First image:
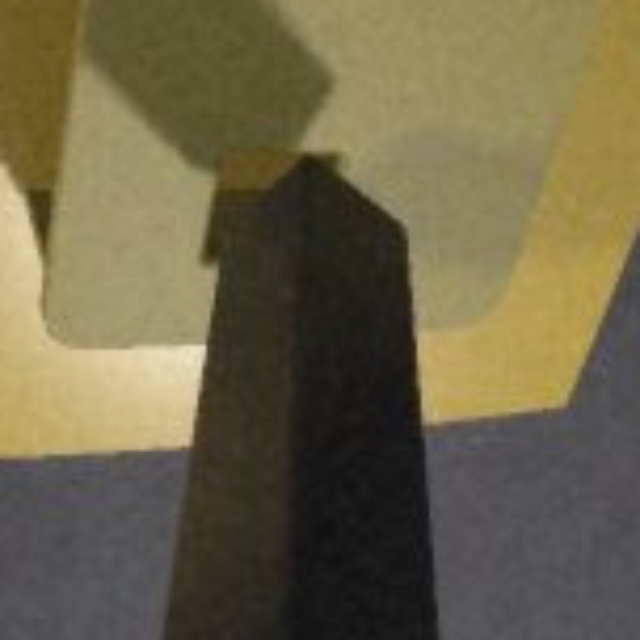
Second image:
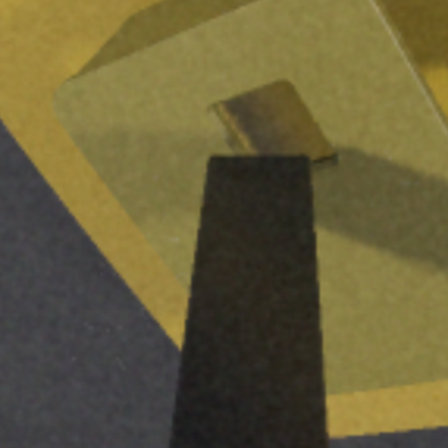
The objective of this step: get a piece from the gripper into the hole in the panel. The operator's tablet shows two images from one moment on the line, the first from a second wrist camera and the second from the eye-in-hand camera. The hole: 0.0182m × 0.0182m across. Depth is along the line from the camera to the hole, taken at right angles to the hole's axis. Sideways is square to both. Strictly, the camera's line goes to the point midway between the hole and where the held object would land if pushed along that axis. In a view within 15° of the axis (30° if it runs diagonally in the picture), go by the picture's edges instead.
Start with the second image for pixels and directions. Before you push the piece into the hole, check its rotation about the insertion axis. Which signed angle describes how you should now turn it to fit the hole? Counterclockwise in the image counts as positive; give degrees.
+30°

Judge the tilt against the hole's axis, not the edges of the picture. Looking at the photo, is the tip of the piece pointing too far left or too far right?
It's pointing too far left.

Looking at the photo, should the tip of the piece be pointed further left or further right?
It should be pointed further right.

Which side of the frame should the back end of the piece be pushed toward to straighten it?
Left

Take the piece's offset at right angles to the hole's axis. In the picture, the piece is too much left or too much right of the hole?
Too much right

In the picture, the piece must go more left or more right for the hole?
More left

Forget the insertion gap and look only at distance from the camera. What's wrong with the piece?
Too far from the camera.

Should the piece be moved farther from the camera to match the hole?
No

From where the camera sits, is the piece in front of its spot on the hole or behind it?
behind

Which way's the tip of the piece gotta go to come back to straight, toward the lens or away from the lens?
Toward
